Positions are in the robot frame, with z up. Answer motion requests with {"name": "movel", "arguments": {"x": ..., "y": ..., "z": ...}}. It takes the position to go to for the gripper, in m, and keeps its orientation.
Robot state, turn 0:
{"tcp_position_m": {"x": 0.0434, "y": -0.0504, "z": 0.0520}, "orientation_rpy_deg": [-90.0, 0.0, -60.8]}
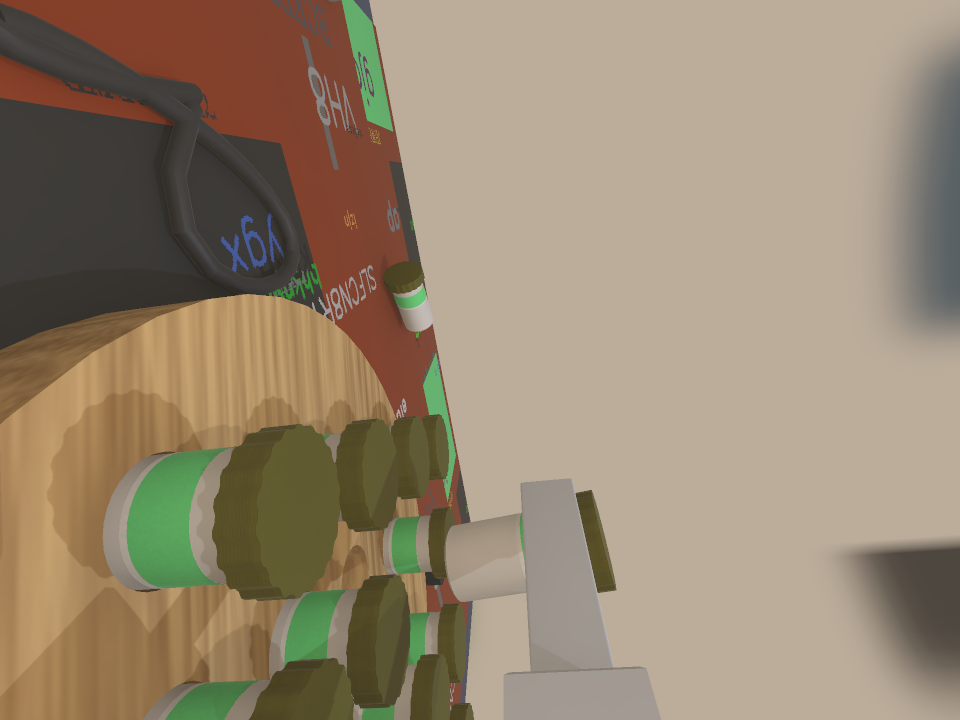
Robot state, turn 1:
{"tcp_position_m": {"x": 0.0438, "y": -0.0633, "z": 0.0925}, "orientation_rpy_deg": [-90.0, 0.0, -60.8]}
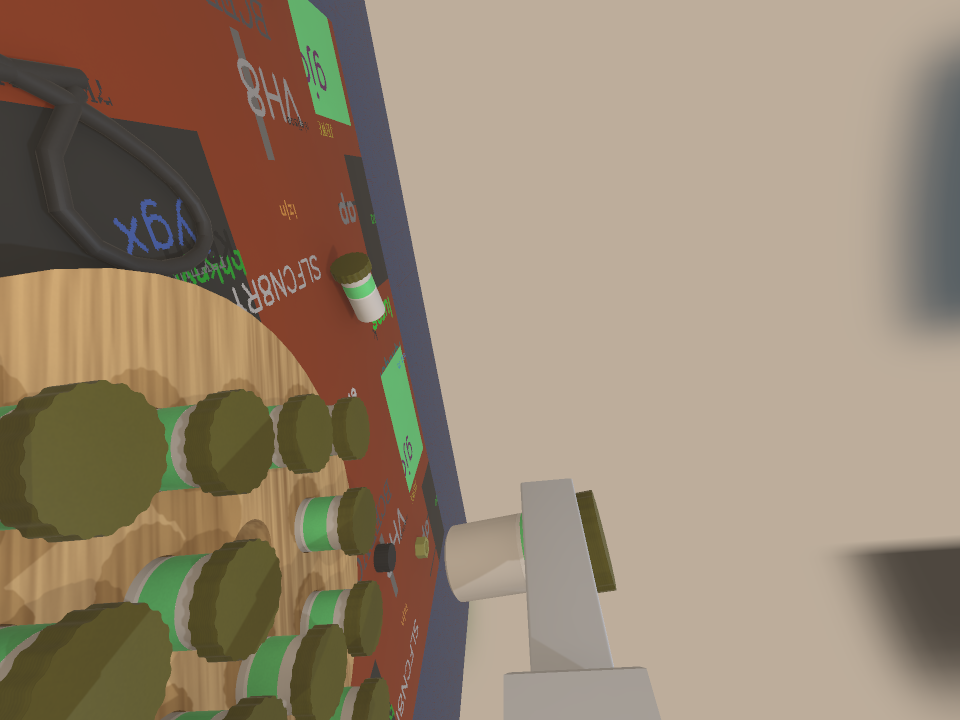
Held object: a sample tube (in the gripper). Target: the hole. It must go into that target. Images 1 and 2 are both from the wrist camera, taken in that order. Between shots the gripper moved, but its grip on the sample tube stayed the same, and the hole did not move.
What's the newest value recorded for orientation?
[-90.0, 0.0, -60.8]

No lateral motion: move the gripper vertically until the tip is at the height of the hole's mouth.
{"name": "movel", "arguments": {"x": 0.0438, "y": -0.0633, "z": 0.0116}}

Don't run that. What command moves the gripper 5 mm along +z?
{"name": "movel", "arguments": {"x": 0.0438, "y": -0.0633, "z": 0.0975}}
